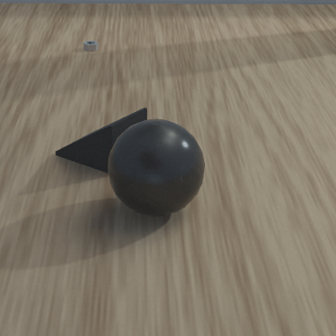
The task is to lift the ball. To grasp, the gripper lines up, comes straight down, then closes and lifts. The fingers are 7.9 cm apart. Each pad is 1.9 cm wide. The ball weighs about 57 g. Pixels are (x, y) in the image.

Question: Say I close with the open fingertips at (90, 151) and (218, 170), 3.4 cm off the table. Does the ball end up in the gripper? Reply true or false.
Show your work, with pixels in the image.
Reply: Way in: clear.
The fingers overlap it by 2.2 cm from their tips.
Width at the pads: 5.4 cm
Once gripped, the pads press on it about 10° from head-on.
Weight: about 57 g
Center of mass: (156, 167), 0.4 cm horizontally from the middle of where it's gripped
The pads can hold that.
Answer: true
